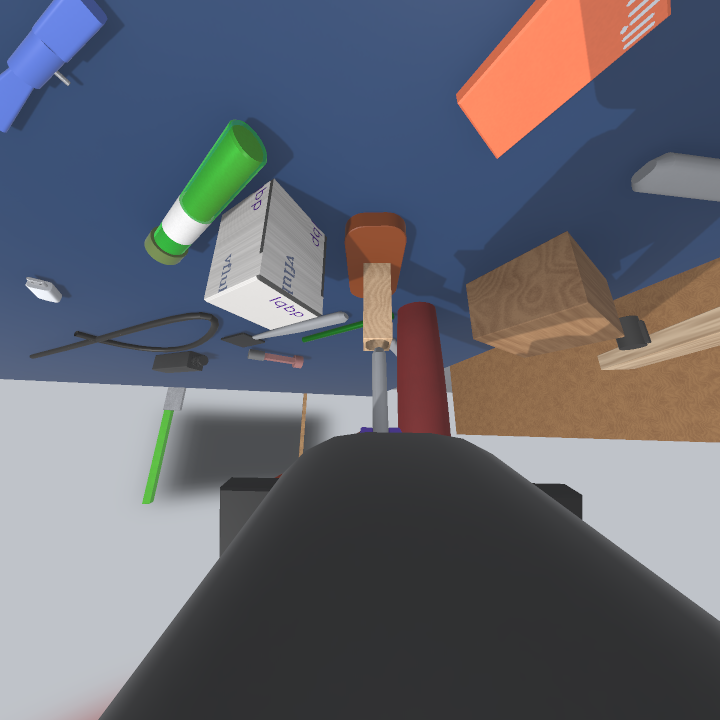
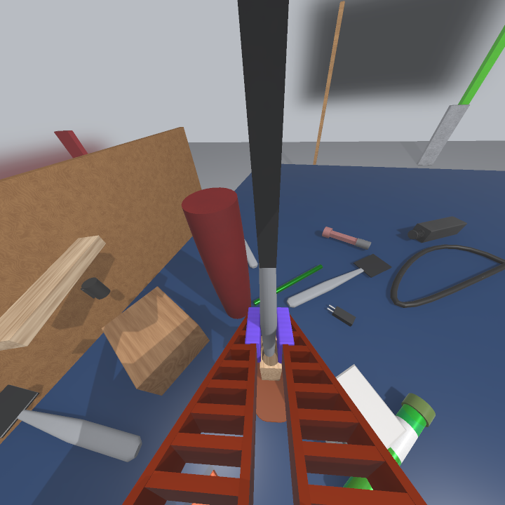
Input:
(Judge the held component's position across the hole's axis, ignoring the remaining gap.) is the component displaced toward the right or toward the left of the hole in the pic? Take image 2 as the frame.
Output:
toward the left
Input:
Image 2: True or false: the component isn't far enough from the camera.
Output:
False
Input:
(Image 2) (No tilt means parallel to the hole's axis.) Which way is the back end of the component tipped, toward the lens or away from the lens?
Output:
Toward the lens
